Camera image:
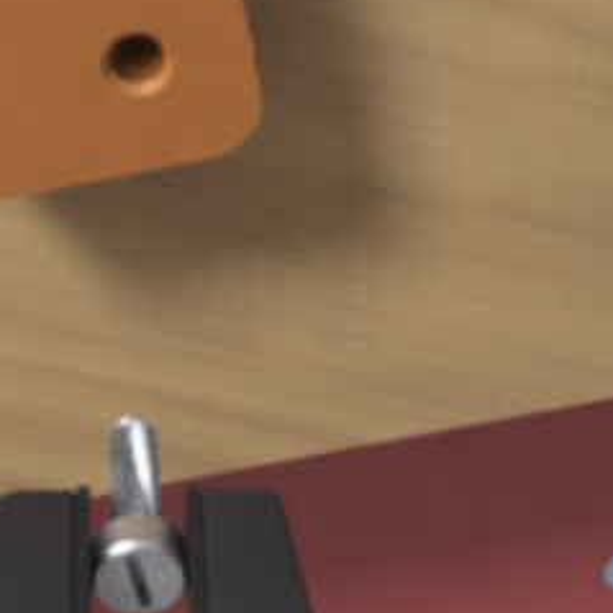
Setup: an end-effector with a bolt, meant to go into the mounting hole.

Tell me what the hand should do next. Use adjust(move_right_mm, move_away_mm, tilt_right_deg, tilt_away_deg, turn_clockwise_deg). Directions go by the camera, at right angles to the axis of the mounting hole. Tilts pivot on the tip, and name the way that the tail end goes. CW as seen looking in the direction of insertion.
adjust(1.9, -18.3, 0, 0, 0)

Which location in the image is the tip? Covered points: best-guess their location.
(133, 435)

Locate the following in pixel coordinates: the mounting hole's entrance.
(137, 63)

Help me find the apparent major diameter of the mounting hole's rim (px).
55

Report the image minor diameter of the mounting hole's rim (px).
49

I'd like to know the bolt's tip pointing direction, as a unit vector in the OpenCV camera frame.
[-0.06, -0.60, 0.80]

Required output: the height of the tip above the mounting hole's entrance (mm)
30.9

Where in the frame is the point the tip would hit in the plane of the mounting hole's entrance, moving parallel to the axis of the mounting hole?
(125, 236)

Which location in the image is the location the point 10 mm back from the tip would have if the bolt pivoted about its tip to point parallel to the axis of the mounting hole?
(136, 511)
